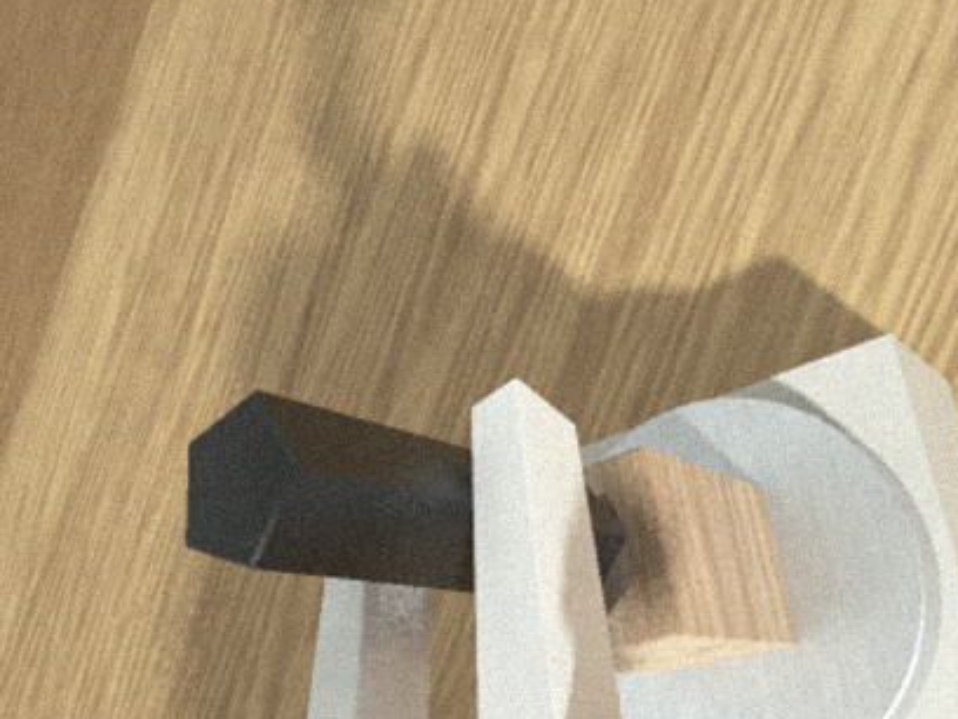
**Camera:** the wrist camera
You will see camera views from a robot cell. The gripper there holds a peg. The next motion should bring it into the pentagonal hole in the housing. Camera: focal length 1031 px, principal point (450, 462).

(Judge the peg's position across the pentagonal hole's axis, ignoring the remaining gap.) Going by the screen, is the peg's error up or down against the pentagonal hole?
The error is up on the screen.
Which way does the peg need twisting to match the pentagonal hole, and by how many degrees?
Clockwise, 11°
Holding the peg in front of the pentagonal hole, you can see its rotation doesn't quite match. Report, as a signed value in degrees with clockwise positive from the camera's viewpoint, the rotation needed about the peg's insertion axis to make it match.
+11 degrees
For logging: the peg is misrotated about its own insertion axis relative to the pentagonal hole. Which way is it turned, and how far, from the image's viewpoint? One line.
counterclockwise 11 degrees
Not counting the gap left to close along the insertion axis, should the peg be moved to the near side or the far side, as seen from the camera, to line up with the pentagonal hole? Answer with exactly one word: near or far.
far
